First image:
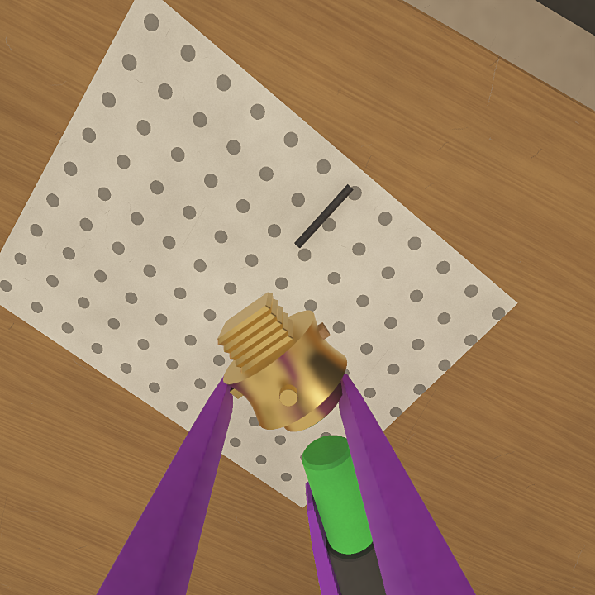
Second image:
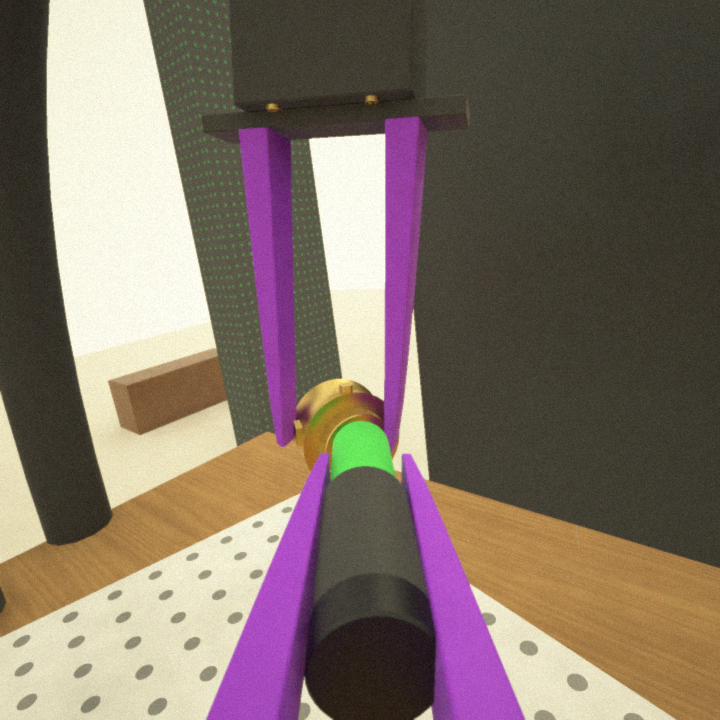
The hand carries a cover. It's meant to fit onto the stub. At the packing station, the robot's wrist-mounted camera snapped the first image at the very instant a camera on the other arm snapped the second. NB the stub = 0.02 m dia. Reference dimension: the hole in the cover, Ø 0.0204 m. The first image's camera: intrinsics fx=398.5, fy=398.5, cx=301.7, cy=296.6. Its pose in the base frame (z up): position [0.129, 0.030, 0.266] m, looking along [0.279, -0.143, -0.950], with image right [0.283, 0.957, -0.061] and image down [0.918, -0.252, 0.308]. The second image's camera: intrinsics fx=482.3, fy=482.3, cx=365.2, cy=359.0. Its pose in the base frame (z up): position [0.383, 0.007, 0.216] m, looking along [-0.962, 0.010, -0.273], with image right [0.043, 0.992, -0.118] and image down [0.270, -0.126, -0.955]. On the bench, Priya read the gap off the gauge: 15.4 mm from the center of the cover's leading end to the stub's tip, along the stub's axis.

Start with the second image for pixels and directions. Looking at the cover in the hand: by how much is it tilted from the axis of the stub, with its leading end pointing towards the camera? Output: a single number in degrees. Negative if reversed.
-2

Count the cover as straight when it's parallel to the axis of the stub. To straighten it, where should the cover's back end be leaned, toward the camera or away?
It should be leaned away from the camera.

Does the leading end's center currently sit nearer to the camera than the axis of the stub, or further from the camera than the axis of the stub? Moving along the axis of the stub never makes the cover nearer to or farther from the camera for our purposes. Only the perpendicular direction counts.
further
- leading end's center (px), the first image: (313, 403)
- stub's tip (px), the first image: (325, 449)
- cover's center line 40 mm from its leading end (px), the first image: (251, 323)
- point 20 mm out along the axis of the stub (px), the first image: (311, 403)
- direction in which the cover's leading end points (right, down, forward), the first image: [0.57, 0.79, 0.22]
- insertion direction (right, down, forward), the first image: [0.28, 0.93, 0.23]
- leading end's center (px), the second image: (360, 449)
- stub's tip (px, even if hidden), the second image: (360, 446)
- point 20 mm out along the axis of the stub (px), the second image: (359, 426)
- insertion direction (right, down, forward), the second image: [0.04, 0.22, -0.97]
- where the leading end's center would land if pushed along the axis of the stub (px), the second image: (361, 466)
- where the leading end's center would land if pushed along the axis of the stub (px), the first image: (324, 437)
